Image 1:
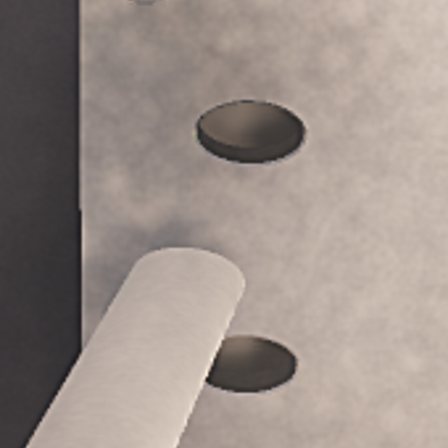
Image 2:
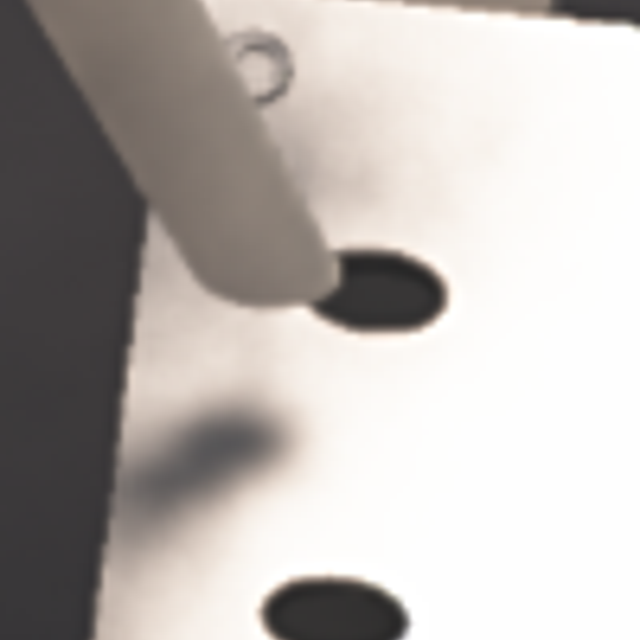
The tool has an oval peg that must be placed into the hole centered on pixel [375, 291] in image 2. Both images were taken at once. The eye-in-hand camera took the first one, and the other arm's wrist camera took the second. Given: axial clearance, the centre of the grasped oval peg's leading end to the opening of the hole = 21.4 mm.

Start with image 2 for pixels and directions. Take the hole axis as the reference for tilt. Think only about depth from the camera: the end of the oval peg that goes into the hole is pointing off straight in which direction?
Toward the camera
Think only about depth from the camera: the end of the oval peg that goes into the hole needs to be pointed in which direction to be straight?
Away from the camera
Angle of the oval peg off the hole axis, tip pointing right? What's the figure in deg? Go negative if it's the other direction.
6
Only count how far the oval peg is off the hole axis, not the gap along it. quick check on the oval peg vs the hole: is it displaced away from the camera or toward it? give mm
toward the camera, 4.3 mm
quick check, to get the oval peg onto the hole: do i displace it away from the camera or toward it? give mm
away from the camera, 4.3 mm
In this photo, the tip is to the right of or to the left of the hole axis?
left
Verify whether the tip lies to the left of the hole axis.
yes
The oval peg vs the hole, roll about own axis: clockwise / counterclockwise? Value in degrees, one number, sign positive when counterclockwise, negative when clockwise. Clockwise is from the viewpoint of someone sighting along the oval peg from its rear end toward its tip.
-2
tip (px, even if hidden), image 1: [188, 277]
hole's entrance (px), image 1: [250, 134]
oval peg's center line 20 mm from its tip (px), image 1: [147, 358]
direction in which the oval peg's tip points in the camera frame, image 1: [0.11, -0.33, 0.94]
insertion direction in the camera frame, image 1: [-0.02, -0.37, 0.93]
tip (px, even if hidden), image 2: [266, 270]
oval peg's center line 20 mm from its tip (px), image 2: [198, 148]
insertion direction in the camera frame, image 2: [-0.09, 0.20, 0.98]
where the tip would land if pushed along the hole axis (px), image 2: [289, 372]
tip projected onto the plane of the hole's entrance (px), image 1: [194, 198]
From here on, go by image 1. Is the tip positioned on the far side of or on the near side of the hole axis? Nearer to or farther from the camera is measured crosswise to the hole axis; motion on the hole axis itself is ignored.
far side
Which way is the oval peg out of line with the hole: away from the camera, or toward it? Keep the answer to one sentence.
It is out of line away from the camera.
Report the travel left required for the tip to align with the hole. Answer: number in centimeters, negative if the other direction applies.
-0.46
